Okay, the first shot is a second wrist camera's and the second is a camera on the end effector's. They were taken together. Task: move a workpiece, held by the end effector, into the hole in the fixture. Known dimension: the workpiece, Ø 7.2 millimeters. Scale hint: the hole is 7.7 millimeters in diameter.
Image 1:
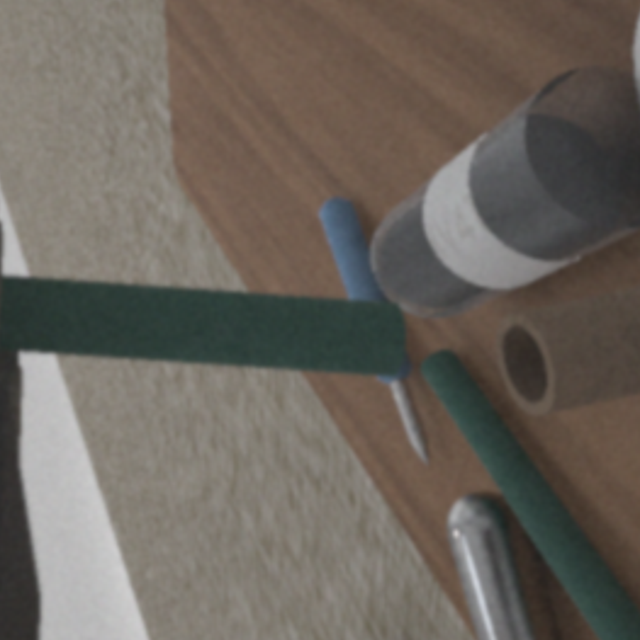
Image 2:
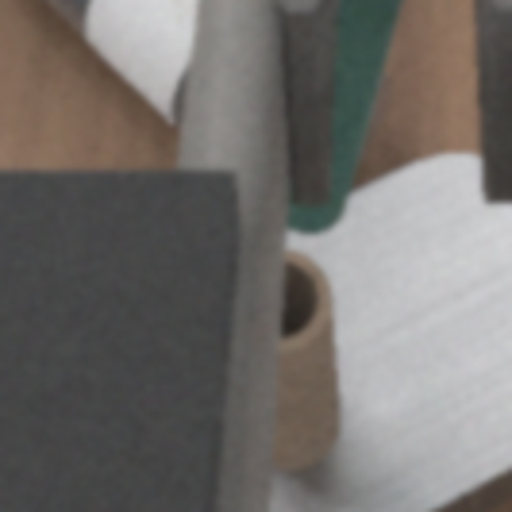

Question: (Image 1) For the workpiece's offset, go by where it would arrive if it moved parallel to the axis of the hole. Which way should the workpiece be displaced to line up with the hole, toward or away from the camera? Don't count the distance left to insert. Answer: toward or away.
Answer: toward
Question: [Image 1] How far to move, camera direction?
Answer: 1 mm toward the camera.
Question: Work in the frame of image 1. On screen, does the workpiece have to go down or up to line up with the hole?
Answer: Down
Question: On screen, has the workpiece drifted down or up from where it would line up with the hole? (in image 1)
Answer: Up
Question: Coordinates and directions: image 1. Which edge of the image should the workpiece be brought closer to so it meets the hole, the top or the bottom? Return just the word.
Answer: bottom
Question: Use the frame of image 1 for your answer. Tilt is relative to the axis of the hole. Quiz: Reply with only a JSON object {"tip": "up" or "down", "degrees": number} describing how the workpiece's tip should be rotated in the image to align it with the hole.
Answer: {"tip": "up", "degrees": 15}
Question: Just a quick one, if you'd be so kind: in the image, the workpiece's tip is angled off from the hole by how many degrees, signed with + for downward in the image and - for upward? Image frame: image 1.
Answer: +15°
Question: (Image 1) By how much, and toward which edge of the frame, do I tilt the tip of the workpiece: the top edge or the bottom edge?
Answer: 15° toward the top edge
